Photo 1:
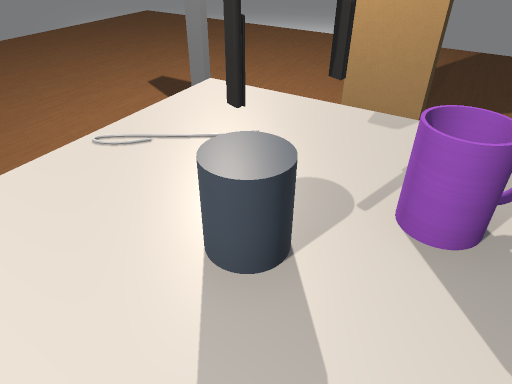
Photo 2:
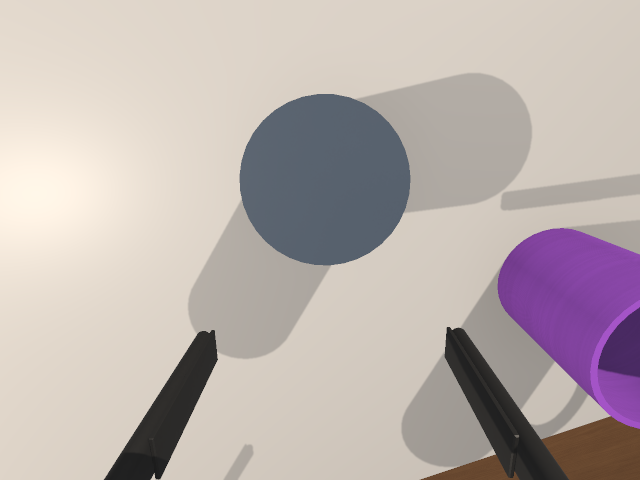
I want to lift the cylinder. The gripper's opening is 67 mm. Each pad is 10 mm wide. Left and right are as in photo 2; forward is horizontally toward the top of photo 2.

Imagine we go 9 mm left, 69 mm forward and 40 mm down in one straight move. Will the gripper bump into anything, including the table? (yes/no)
no
